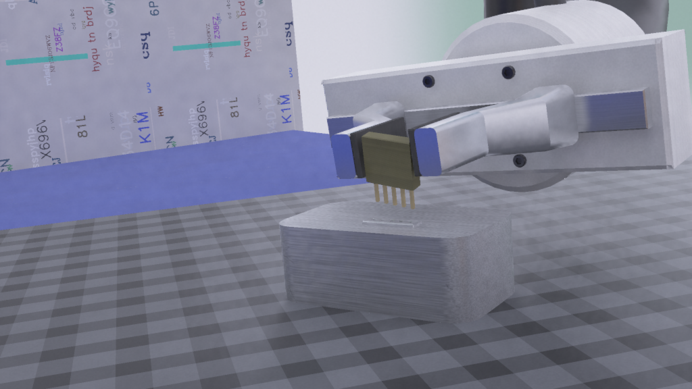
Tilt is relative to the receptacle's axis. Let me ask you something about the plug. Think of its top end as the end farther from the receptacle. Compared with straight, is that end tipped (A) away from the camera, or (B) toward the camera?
B
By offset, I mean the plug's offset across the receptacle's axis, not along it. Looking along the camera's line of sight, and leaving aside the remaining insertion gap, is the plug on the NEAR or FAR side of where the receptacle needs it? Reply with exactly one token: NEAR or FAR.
FAR
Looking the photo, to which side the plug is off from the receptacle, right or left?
Right
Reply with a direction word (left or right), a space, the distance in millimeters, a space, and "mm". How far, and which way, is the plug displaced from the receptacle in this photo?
right 1.6 mm
